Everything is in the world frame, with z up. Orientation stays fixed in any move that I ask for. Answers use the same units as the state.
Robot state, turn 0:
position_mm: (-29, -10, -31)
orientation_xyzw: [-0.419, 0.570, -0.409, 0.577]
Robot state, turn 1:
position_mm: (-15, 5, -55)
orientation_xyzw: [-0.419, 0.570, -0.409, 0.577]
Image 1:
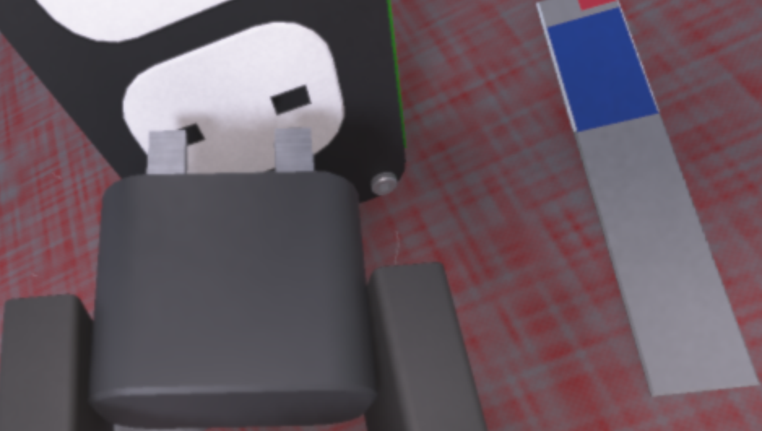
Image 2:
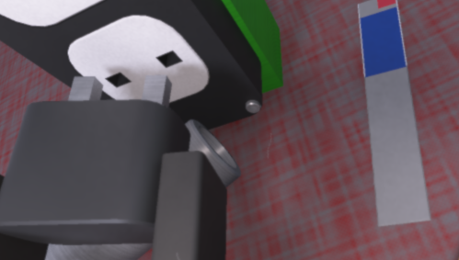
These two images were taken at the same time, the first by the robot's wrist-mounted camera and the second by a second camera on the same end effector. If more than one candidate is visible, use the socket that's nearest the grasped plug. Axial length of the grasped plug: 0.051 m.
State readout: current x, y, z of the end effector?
(-15, 5, -55)
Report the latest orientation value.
[-0.419, 0.570, -0.409, 0.577]
